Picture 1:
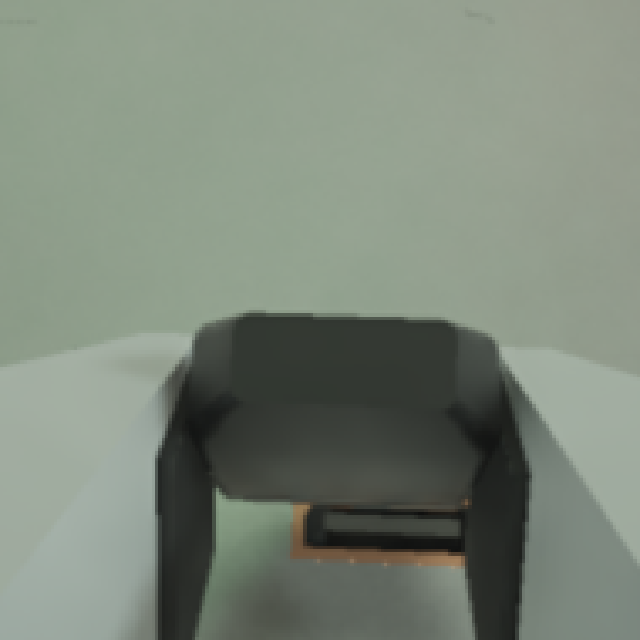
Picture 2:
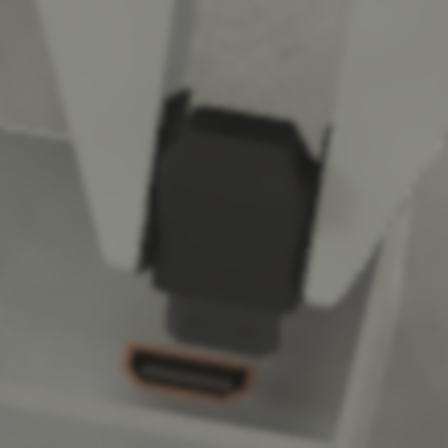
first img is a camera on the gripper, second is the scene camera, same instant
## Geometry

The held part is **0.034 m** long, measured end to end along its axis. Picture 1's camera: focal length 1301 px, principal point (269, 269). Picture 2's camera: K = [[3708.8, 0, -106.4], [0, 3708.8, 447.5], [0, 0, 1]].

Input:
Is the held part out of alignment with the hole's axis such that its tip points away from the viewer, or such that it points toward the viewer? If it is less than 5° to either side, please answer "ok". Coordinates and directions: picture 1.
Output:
away
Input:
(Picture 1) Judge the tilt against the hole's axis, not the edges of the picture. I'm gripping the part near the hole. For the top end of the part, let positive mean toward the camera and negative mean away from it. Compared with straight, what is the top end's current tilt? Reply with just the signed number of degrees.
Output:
9
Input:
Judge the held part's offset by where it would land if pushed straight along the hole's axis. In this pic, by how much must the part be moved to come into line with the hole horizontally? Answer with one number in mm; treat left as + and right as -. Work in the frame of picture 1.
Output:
-4.2 mm
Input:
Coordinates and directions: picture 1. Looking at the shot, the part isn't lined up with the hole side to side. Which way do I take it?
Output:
Right
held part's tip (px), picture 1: (343, 478)
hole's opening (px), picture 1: (392, 521)
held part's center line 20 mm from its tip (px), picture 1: (343, 419)
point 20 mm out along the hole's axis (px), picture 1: (406, 433)
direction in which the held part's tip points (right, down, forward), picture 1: [0.05, 0.33, 0.94]
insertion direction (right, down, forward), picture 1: [0.04, 0.47, 0.88]
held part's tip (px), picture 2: (221, 339)
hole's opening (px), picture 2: (186, 374)
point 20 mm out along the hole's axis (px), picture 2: (190, 273)
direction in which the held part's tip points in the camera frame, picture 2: [0.00, 0.69, 0.72]
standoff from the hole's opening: 0.0089 m
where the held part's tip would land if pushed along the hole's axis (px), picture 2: (219, 383)
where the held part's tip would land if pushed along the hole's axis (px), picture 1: (341, 513)
